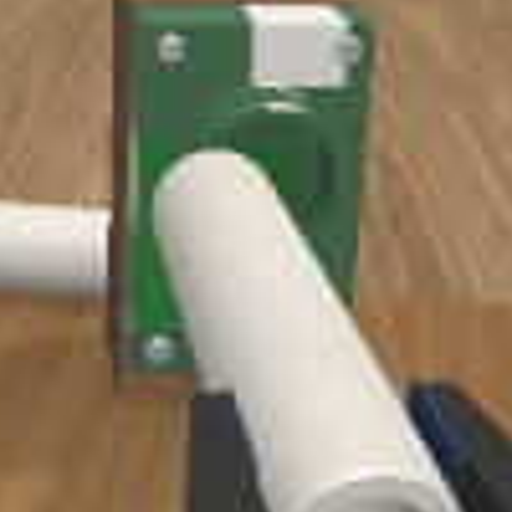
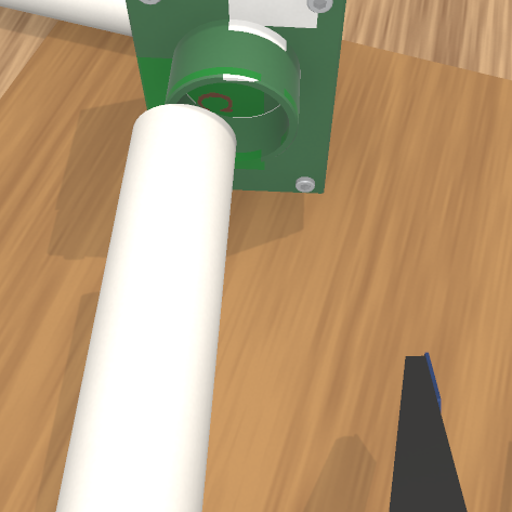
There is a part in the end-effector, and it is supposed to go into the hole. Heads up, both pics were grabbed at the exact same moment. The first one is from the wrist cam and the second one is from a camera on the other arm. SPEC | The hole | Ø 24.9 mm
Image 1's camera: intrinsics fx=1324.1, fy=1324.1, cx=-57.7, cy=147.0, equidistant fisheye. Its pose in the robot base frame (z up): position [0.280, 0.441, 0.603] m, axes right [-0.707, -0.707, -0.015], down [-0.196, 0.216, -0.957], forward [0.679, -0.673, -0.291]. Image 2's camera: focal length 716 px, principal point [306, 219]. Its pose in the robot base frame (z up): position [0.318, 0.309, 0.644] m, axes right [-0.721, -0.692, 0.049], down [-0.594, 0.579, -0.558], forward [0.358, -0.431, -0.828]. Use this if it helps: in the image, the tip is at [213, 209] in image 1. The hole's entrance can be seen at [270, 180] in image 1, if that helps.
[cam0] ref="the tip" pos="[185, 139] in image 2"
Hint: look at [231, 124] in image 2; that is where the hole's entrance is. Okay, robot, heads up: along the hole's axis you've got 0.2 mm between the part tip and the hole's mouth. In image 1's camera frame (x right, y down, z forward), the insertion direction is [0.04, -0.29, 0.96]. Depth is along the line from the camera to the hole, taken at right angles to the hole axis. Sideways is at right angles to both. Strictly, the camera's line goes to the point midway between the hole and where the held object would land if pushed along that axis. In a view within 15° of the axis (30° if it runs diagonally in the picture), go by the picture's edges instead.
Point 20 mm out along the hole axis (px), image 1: [293, 218]
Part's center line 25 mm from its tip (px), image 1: [236, 260]
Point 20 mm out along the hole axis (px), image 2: [223, 200]
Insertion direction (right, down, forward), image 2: [0.02, -0.83, 0.56]
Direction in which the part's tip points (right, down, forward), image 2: [0.02, -0.83, 0.56]
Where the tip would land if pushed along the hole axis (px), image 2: [185, 138]
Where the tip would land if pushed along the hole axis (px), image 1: [213, 209]
